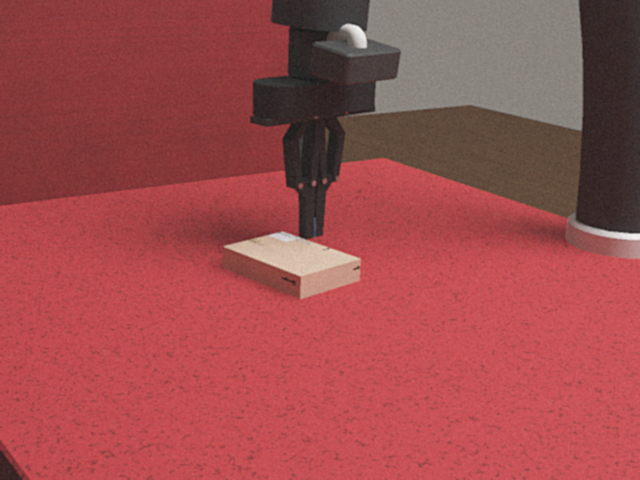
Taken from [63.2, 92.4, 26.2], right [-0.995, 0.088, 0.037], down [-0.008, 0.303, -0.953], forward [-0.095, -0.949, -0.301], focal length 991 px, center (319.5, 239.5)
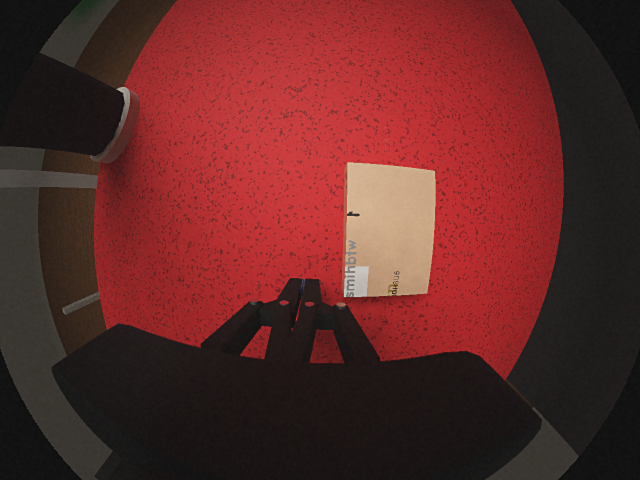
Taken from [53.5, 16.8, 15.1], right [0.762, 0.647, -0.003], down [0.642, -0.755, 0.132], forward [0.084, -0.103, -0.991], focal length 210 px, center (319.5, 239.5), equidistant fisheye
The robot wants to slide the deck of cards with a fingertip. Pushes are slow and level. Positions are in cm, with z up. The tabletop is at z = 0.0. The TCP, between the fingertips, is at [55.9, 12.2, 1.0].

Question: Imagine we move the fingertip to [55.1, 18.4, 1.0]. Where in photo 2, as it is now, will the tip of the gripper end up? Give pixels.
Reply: [353, 209]

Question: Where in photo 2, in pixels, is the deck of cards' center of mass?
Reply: [389, 231]

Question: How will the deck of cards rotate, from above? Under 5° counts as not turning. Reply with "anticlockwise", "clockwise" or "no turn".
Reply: clockwise

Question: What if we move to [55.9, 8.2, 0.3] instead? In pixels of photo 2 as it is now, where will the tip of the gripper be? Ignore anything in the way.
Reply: [273, 316]
